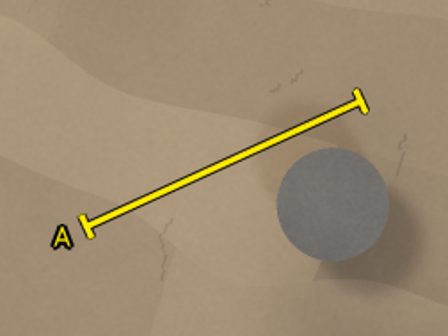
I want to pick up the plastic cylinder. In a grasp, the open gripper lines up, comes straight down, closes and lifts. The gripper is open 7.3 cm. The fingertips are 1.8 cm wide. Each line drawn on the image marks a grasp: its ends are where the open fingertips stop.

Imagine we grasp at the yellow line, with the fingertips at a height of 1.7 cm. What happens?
A finger catches its edge, and pushes it aside.
